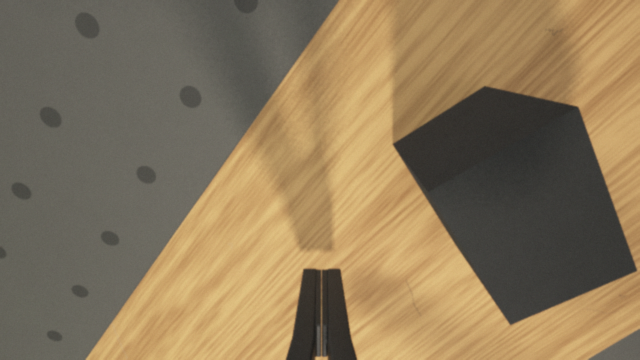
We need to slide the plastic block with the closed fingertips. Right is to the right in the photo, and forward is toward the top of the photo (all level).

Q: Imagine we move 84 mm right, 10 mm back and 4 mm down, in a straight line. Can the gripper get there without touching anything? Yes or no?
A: Yes

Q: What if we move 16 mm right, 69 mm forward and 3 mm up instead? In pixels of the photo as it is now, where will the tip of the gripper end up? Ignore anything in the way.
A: (376, 113)

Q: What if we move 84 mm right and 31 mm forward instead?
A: (554, 220)

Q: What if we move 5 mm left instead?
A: (308, 285)
